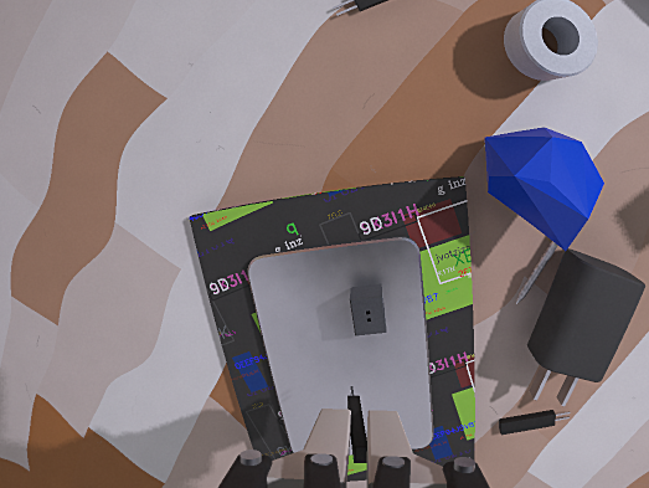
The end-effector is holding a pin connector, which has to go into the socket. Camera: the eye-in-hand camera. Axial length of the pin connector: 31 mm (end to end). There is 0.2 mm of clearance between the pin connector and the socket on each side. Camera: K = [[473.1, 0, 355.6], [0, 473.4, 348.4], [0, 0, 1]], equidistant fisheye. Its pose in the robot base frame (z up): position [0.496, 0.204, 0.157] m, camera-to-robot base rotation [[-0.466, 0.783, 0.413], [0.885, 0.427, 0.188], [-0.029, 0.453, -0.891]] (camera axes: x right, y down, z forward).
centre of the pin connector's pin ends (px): (351, 390)
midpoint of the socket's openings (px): (368, 316)
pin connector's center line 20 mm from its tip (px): (357, 429)
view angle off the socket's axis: 23°
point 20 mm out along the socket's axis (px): (368, 344)
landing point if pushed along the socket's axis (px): (352, 373)
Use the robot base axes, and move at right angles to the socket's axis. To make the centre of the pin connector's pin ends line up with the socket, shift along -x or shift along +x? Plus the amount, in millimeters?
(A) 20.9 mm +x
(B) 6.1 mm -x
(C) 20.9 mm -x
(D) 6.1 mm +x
C
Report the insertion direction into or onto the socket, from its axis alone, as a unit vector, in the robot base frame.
[0.00, 0.00, -1.00]
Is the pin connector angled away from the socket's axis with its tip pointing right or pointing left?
left
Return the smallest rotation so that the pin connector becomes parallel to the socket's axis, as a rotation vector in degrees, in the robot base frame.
[7, 2, 0]
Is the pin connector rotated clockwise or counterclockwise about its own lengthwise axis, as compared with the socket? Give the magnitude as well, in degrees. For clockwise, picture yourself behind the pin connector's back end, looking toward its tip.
Unclear from this view: somewhere between 24° clockwise and 7° counterclockwise. A closer look or another angle would help.
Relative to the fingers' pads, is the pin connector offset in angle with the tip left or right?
left
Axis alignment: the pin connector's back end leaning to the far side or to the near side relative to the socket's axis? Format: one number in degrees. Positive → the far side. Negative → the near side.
1
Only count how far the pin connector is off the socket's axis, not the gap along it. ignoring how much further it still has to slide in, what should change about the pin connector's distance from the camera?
make it closer
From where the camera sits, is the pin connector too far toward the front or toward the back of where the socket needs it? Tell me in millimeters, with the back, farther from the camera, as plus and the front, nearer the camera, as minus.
+21.1 mm
